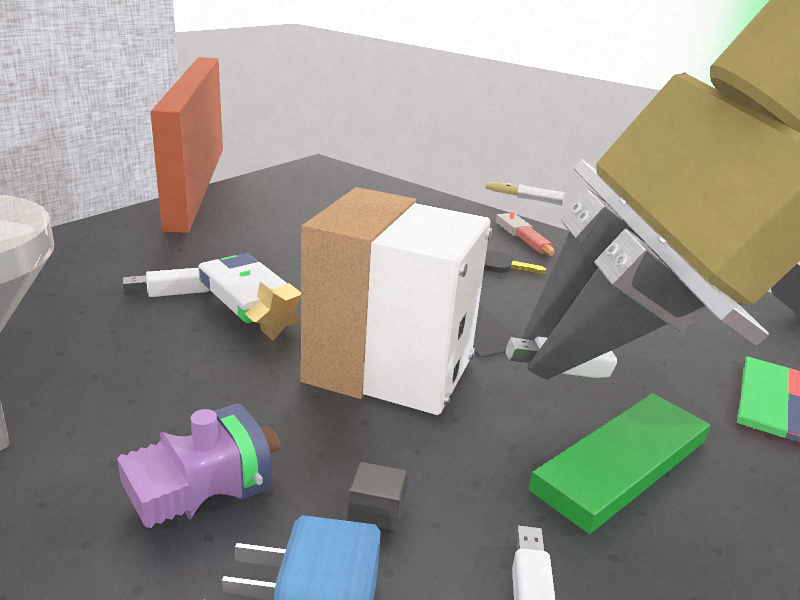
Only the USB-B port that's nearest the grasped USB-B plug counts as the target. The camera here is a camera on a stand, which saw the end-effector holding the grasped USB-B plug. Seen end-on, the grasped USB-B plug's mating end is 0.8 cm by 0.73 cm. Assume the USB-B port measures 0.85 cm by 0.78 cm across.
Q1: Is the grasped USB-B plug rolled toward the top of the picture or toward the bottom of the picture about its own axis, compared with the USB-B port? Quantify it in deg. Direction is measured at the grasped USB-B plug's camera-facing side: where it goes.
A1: 1° down
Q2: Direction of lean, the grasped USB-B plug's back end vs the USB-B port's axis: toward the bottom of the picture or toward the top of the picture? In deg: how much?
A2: 5° up
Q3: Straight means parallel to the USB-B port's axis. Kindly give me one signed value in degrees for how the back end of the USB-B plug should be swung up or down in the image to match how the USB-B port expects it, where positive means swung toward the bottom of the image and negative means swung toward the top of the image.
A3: +5°
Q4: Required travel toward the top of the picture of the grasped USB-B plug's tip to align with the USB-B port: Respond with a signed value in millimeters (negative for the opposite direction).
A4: 4
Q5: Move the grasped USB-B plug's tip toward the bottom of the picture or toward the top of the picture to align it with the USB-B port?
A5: up
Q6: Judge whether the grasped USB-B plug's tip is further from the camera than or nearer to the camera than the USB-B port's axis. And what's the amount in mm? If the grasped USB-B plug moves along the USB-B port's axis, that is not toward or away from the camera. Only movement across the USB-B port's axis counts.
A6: Unclear from this view: probably between 7 mm nearer and 4 mm further. A closer look or another angle would help.
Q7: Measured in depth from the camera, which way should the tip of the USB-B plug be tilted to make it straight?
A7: Away from the camera
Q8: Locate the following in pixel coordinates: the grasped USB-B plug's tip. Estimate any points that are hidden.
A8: (510, 349)
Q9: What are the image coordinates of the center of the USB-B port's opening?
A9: (461, 327)
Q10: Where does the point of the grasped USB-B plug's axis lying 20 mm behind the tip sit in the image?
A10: (552, 355)
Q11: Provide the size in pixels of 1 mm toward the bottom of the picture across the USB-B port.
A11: 2.3
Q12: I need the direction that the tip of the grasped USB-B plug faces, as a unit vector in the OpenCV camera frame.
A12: [-0.95, -0.14, -0.27]
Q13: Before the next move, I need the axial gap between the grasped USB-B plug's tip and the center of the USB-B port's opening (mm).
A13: 23
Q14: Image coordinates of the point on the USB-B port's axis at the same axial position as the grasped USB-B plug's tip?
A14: (513, 339)
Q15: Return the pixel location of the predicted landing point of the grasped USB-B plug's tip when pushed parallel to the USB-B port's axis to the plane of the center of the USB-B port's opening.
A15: (457, 336)
